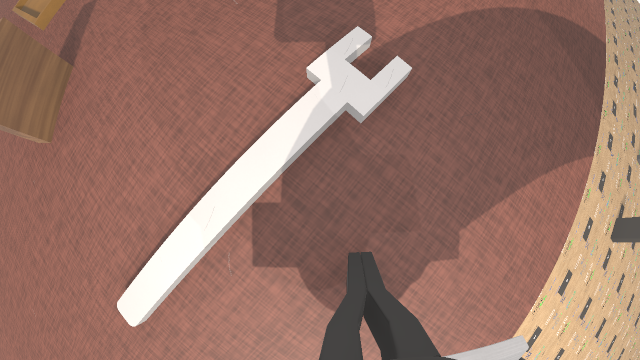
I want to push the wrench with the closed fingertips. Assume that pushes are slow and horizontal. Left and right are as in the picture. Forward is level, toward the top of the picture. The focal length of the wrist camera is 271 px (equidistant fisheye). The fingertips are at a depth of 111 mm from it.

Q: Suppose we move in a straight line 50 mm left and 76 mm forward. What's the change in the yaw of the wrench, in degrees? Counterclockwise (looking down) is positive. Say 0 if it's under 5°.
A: 22

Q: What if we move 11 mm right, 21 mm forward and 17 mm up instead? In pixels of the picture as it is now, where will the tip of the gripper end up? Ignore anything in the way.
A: (393, 218)
